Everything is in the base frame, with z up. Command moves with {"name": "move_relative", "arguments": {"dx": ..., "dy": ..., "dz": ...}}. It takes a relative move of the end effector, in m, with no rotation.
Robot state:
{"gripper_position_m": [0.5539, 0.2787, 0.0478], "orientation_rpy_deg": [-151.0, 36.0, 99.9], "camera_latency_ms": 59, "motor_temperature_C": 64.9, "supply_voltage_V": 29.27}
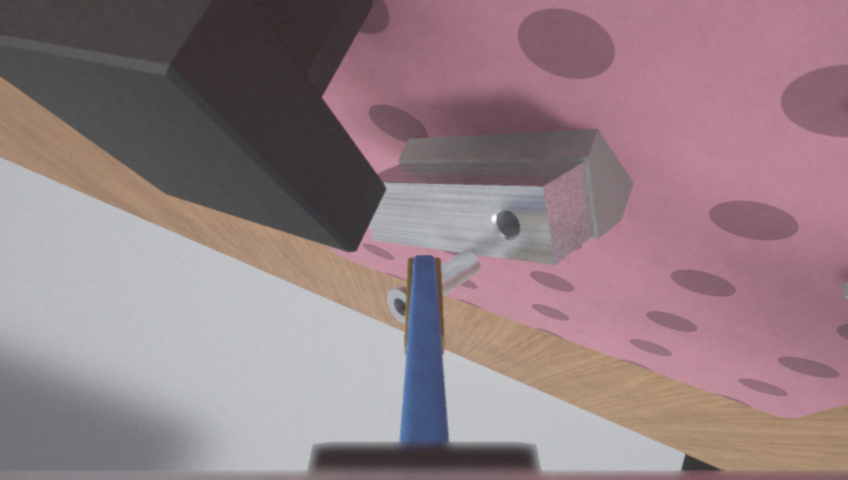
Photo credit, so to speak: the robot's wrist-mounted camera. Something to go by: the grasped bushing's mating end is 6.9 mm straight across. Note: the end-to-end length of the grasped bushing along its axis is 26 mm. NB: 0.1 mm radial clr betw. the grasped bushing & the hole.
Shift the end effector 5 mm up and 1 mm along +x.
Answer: {"name": "move_relative", "arguments": {"dx": 0.0010, "dy": 0.0000, "dz": 0.0050}}
